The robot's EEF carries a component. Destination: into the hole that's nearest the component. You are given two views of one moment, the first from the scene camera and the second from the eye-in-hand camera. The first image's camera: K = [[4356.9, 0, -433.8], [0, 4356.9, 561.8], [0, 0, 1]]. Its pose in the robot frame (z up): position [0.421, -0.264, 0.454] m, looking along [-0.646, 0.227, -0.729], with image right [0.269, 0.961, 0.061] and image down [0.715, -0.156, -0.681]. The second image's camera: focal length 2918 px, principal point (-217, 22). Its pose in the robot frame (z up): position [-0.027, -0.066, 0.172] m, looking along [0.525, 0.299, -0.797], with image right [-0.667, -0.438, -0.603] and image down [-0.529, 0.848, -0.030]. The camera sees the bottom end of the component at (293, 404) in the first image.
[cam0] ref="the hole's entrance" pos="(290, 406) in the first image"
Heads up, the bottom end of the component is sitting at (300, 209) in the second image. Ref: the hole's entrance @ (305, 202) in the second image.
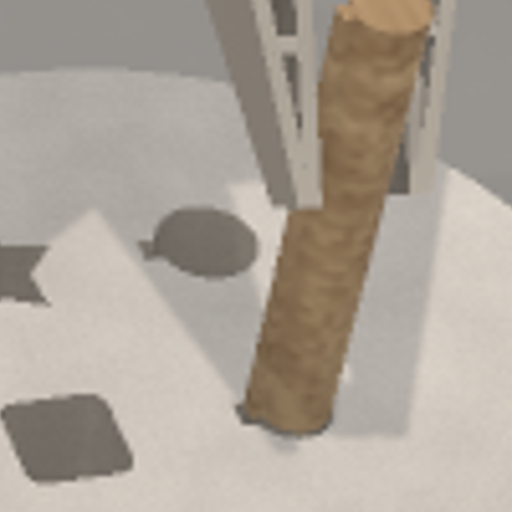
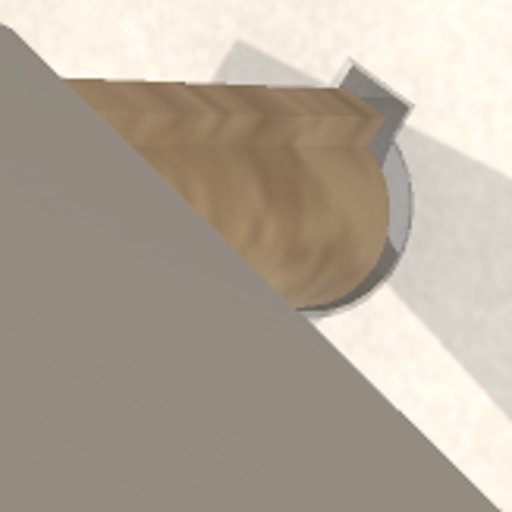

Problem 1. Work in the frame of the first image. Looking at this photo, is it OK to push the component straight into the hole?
Yes. It's lined up and straight, so push it straight in.
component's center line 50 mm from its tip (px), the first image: (358, 139)
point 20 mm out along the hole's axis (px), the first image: (316, 304)
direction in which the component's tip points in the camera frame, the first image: [-0.05, 0.68, 0.73]
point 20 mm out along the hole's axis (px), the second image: (122, 210)
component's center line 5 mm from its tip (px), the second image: (258, 210)
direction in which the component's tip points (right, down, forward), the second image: [0.60, 0.04, 0.80]
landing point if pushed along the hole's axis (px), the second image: (301, 209)
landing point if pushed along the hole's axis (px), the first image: (293, 406)
